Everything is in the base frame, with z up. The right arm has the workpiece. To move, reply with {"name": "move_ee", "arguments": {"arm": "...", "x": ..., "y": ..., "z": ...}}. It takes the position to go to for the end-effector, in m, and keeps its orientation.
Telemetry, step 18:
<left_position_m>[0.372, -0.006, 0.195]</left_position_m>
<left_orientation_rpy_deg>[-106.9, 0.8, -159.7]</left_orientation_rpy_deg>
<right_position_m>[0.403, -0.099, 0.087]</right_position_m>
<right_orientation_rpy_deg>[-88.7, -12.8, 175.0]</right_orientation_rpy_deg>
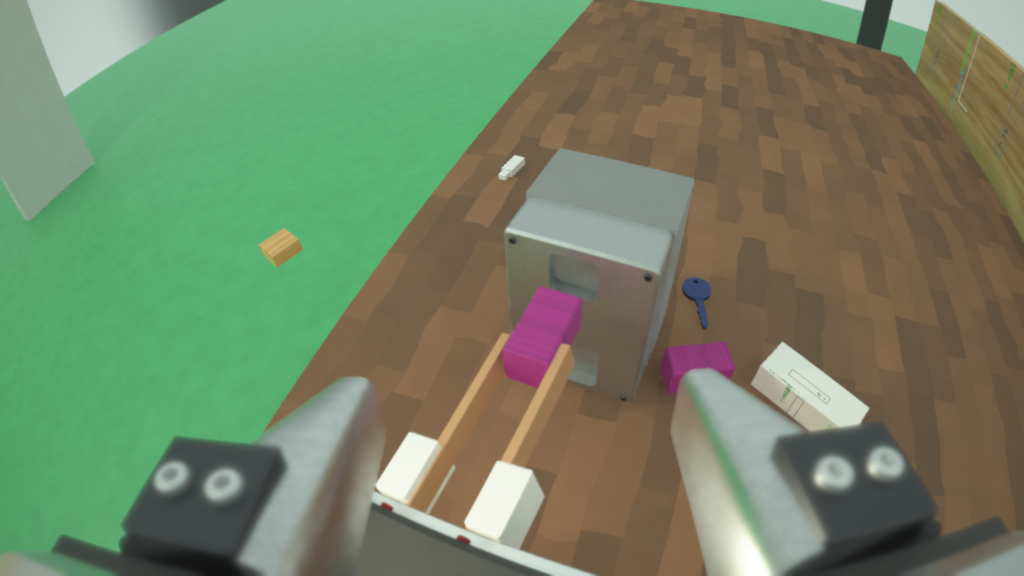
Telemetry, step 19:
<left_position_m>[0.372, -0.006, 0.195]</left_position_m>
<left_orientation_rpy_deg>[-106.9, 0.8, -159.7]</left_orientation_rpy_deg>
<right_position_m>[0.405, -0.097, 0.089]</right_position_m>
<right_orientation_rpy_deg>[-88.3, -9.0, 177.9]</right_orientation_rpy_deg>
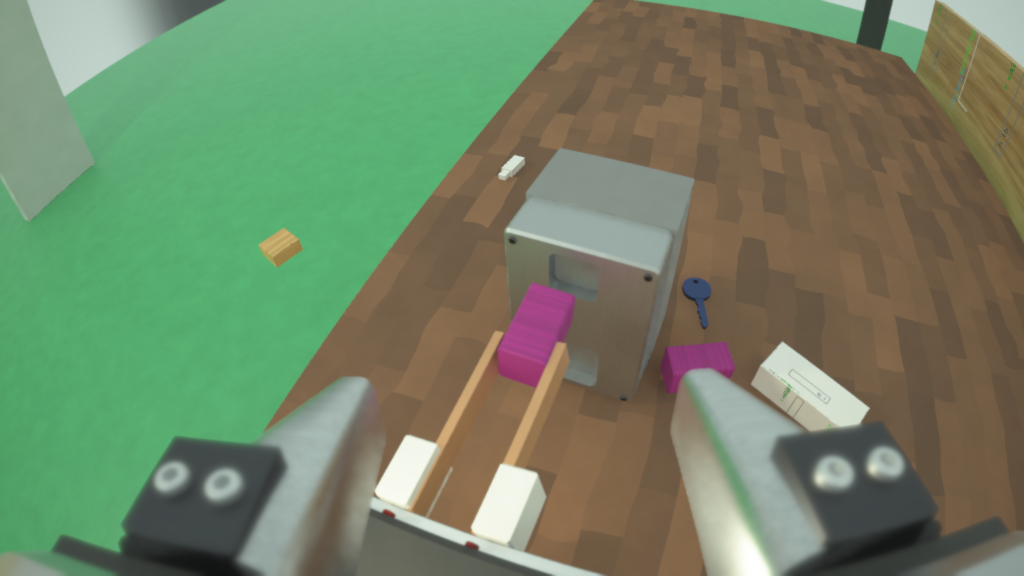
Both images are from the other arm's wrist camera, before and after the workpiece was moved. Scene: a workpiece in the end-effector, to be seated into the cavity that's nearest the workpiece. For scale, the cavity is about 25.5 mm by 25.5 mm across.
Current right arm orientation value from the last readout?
[-88.3, -9.0, 177.9]

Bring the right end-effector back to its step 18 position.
{"name": "move_ee", "arguments": {"arm": "right", "x": 0.403, "y": -0.099, "z": 0.087}}
